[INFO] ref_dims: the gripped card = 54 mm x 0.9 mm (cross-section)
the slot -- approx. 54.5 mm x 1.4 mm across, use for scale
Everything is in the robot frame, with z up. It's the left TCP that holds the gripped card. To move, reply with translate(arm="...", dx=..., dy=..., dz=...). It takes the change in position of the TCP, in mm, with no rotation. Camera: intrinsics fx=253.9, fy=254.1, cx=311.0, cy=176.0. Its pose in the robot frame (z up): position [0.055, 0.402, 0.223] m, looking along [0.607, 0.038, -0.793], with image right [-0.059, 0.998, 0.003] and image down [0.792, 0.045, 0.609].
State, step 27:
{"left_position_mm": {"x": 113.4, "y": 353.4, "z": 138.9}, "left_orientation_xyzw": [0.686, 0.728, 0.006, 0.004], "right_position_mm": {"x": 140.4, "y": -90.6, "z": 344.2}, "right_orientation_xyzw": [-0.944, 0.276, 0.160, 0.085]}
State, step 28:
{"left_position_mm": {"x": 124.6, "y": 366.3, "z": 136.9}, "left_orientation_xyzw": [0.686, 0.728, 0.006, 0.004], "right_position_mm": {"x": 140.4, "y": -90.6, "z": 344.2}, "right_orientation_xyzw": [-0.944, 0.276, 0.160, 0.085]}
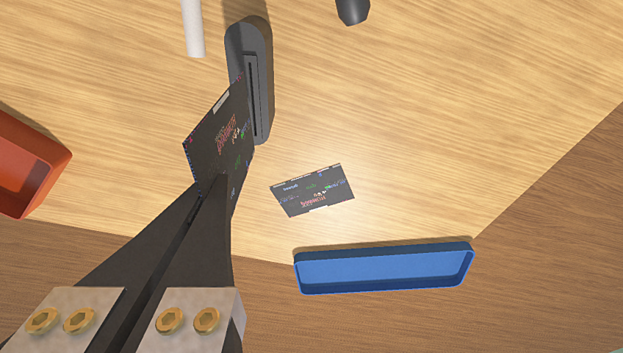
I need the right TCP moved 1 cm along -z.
translate(arm="right", dx=0.0, dy=0.0, dz=-10.0)
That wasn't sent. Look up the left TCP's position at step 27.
{"x": 113.4, "y": 353.4, "z": 138.9}
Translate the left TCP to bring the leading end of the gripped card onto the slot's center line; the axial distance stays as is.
translate(arm="left", dx=1.8, dy=-2.5, dz=0.0)
